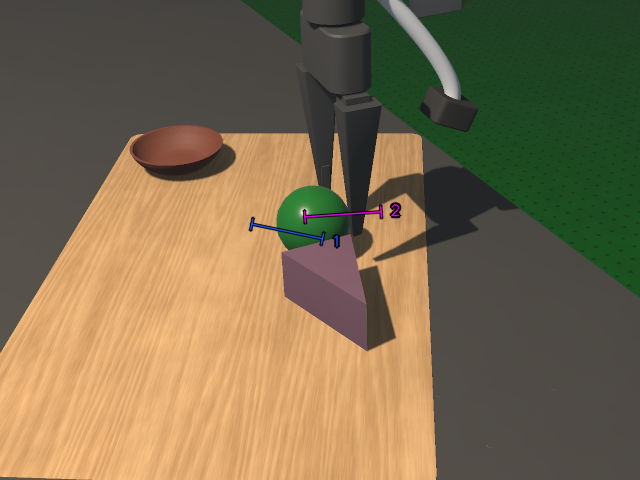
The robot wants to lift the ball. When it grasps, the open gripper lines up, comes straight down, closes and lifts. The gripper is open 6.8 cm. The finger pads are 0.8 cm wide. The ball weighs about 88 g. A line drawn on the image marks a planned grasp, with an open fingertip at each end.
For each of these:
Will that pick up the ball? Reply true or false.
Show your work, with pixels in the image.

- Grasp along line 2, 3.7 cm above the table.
Open fingertips: (304, 216) and (381, 211)
Way in: a finger hits the ball at (303, 191).
Answer: false
